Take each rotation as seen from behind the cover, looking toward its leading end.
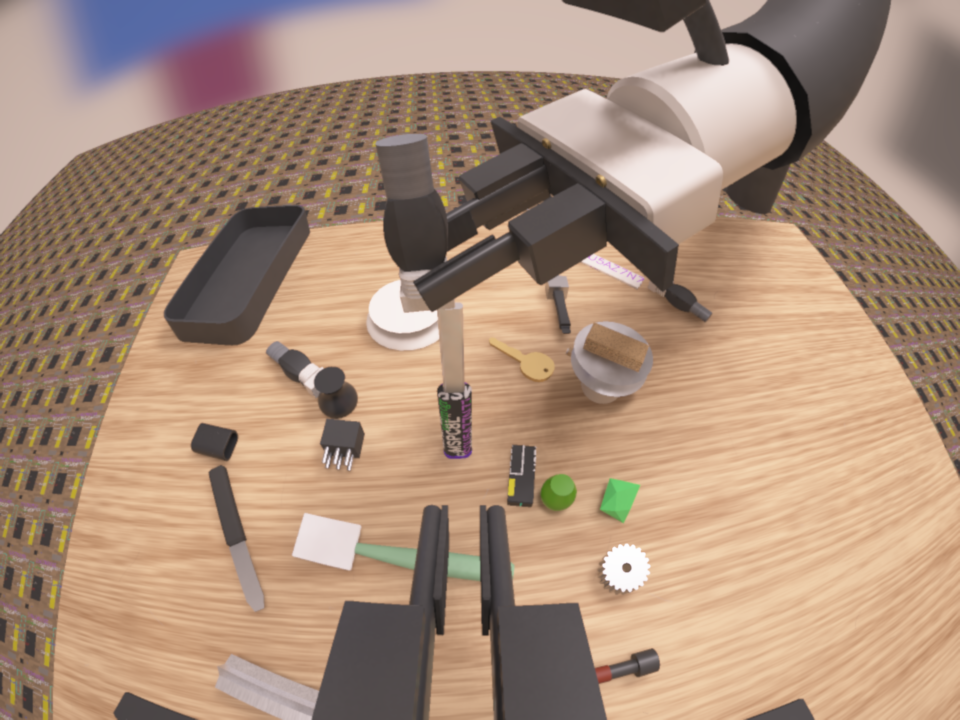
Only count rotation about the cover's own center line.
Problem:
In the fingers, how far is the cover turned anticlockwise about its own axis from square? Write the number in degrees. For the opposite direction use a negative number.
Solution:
-24
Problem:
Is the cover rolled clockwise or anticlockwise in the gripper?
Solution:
Clockwise
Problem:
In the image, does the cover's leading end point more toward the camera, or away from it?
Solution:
Away
